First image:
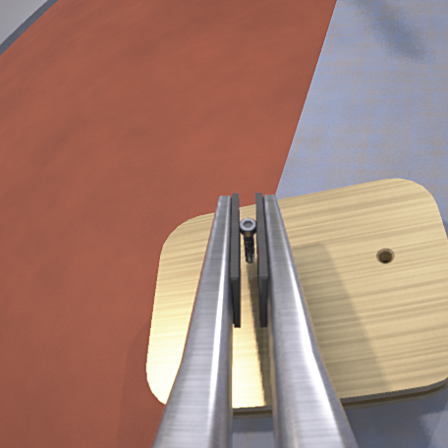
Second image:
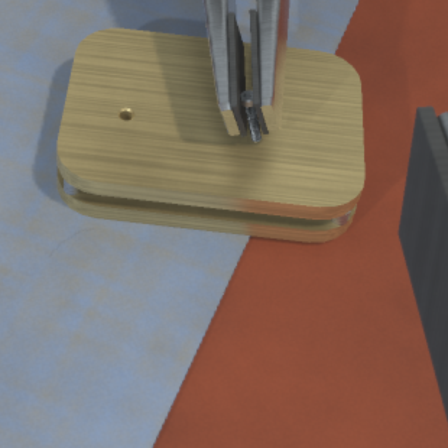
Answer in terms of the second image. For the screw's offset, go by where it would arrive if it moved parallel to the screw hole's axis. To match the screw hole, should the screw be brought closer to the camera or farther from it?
Farther
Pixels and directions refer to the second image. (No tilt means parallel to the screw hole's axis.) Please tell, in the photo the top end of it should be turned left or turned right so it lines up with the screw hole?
right
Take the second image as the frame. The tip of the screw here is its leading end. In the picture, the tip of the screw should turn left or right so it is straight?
left
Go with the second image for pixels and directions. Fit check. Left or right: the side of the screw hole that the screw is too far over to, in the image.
Right
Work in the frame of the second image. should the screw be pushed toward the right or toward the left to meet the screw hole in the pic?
toward the left
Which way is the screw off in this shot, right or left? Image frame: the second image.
It's off to the right.
